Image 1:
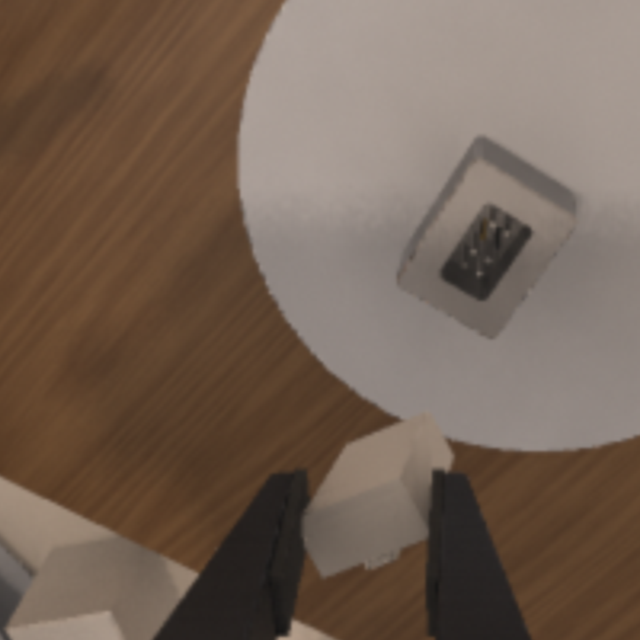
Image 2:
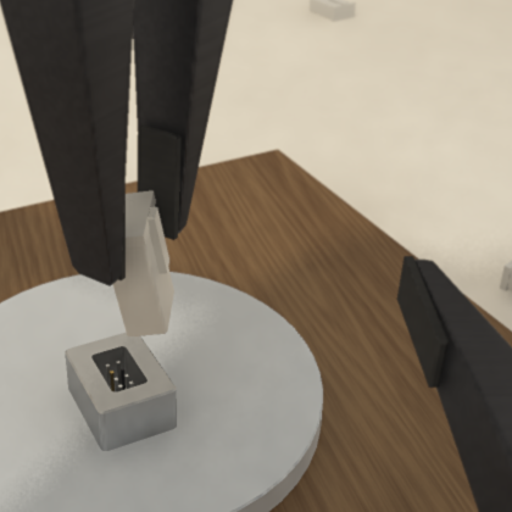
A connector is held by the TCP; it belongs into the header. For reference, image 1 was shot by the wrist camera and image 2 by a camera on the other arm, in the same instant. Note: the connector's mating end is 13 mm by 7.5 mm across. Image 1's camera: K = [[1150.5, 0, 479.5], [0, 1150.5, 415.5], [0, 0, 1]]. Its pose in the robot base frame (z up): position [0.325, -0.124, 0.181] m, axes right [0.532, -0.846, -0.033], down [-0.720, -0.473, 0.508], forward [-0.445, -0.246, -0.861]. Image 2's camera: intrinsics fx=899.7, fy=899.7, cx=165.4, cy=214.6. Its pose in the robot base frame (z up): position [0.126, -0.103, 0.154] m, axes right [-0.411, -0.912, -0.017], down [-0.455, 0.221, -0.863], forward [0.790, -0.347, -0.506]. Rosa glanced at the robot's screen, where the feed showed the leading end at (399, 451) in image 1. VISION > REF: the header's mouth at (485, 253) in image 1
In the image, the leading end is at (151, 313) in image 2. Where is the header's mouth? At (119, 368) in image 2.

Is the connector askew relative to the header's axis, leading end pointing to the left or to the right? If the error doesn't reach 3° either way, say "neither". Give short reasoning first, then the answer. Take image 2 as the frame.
Leading end at (151, 313)
20 mm back along its center line: (128, 222)
If it were straight, that would be at (148, 220)
The difference has a component of 20.6 px to the left
At about 5.8 px/mm, that's 20.6 / 5.8 = 3.6 mm
Its tail end leans asin(3.6 / 20) = 10° that way, so its leading end points to the right
So: right
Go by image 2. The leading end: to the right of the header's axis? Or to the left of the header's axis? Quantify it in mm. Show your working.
Leading end at (151, 313), header at (119, 368)
Gap along the axis ≈ 27.7 mm
Pushed straight in, it lands at (154, 426)
Its miss has a component of 33.3 px to the right
Scale that way ≈ 4.82 px/mm
Offset = 33.3 / 4.82 = 6.9 mm
So: 6.9 mm right
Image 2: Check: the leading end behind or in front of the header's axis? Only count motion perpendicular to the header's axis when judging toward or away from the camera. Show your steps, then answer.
Image 2: leading end at (151, 313), header at (119, 368)
Image 1: leading end at (399, 451), header at (485, 253)
Let g be the gap along the axis, d the offset away from image 2's camera, and s the offset to the right in image 2
s ≈ 6.9 mm
In image 2 it looks 9.5 mm out along the axis: 0.77 g + 0.64 d - 0.01 s = 9.5
In image 1 it looks 26.4 mm out along the axis: 0.38 g - 0.6 d + 0.7 s = 26.4
Solving: g = 27.7 mm, d = -18.4 mm
So: in front
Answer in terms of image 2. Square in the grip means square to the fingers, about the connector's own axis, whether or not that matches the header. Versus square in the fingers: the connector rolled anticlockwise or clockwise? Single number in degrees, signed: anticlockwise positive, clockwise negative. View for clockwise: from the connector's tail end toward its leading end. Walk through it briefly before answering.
Across its leading end, its midline runs from (131, 315) to (171, 311)
Square in the fingers, that would run from (135, 309) to (168, 317)
So it's rolled about 26° anticlockwise
So: 26
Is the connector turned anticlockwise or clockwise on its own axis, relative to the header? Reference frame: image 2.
clockwise
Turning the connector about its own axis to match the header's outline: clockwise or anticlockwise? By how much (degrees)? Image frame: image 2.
31° anticlockwise
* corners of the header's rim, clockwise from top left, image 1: (486, 200), (535, 230), (484, 304), (436, 276)
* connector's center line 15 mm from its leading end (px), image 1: (373, 502)
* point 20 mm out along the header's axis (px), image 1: (480, 313)
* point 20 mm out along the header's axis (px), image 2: (114, 292)
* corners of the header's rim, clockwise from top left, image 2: (90, 355), (124, 345), (149, 382), (112, 393)
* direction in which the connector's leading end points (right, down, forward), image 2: [0.19, 0.84, 0.51]
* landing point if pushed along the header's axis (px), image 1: (416, 353)
